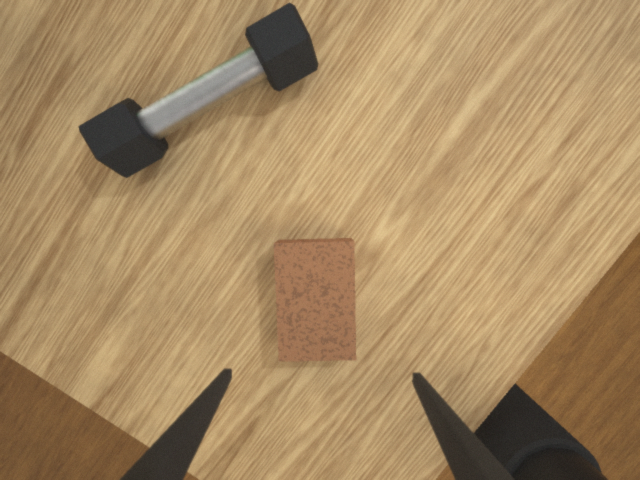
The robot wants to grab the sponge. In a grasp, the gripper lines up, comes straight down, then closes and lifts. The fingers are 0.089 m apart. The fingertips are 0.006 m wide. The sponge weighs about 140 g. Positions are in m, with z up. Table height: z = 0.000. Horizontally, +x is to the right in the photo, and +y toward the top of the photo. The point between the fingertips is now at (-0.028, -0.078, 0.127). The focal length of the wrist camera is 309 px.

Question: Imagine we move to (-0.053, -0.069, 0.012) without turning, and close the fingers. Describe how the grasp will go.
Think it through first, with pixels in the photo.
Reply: Open fingertips: (242, 291) and (345, 293)
Their height above the table: 0.012 m
Way in: a finger hits the sponge at (346, 302).
Answer: A finger hits the sponge on the way in.
